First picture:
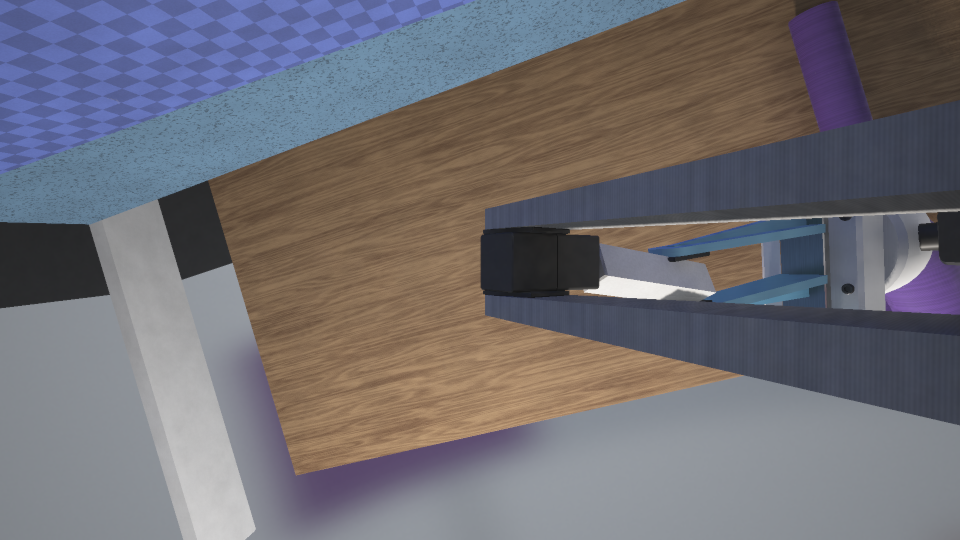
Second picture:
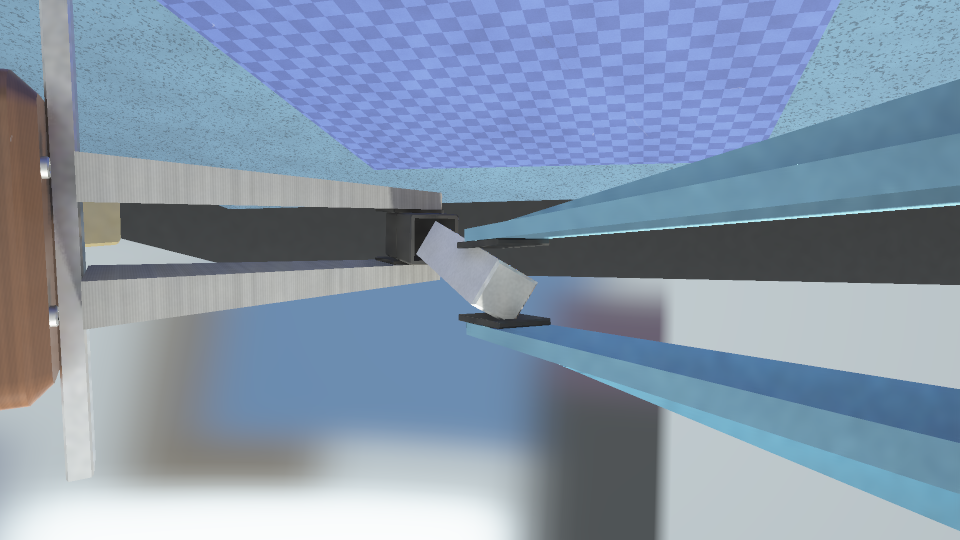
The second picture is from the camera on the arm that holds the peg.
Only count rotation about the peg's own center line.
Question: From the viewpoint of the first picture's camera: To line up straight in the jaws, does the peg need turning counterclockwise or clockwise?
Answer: clockwise
